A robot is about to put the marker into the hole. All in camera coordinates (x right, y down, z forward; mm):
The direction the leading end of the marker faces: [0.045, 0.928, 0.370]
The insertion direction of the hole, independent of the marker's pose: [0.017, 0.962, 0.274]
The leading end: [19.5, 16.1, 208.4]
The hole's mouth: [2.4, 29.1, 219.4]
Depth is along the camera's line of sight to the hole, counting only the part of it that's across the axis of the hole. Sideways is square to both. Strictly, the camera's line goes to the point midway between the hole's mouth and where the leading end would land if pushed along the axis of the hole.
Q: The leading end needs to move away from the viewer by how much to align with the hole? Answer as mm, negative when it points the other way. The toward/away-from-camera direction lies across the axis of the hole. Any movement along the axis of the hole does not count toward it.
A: 6.2
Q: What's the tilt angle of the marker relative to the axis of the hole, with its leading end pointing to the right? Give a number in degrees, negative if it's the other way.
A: 1
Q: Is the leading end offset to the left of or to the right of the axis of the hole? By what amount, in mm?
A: right, 17.7 mm
